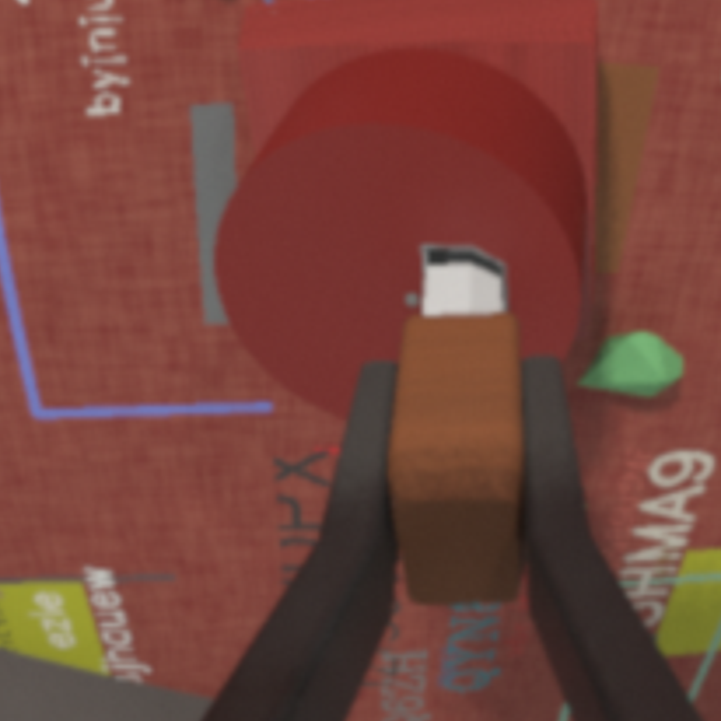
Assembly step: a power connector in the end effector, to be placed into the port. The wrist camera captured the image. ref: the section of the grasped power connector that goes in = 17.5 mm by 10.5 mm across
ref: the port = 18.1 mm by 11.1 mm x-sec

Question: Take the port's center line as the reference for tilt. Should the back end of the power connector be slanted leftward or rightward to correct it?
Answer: It should be slanted leftward.

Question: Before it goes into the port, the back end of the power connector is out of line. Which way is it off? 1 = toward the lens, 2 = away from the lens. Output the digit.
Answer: 1
